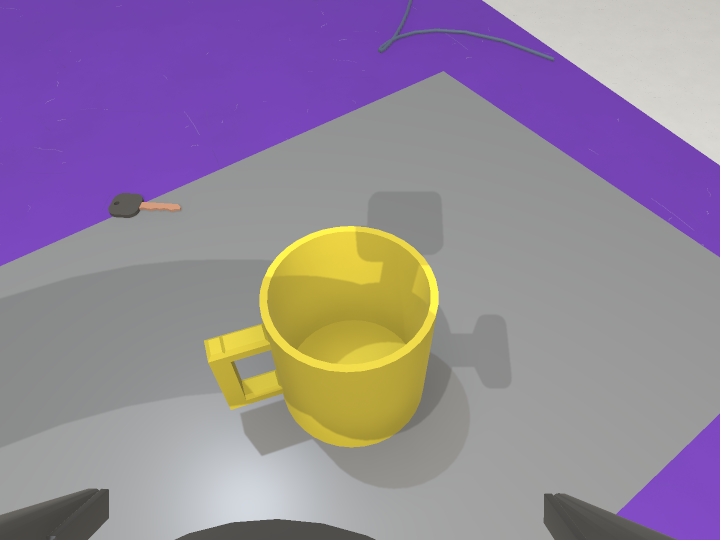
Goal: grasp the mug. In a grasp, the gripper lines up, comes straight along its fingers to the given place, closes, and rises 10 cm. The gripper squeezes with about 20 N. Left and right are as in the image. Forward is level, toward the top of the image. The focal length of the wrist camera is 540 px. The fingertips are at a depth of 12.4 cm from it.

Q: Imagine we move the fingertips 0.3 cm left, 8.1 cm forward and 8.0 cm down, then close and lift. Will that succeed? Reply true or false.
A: false

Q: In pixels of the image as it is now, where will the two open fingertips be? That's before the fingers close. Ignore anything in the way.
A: (223, 360) and (451, 362)

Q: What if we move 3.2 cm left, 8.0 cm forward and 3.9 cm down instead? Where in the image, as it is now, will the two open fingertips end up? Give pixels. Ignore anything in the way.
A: (123, 311) and (386, 312)

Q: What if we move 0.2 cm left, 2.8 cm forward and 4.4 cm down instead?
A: (178, 450) and (484, 453)
